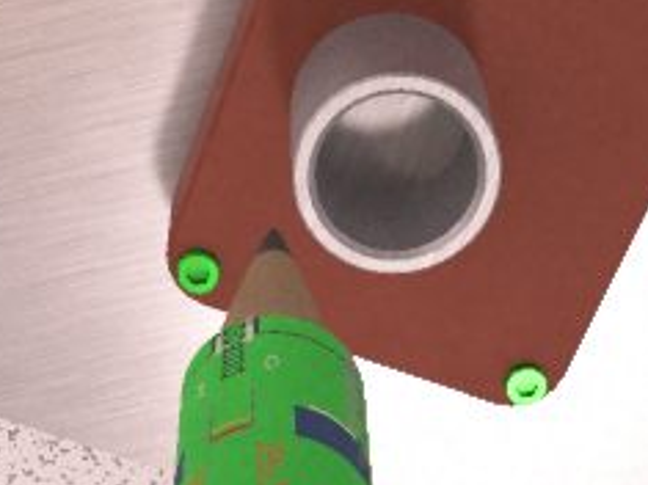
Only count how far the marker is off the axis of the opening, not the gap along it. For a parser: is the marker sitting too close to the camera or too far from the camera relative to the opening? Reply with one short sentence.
It is too close to the camera.
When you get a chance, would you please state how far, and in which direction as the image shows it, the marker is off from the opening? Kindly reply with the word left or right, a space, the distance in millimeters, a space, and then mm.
left 15.6 mm
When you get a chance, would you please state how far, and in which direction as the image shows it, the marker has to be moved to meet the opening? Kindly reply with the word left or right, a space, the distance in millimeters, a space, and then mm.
right 15.6 mm
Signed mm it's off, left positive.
15.6 mm
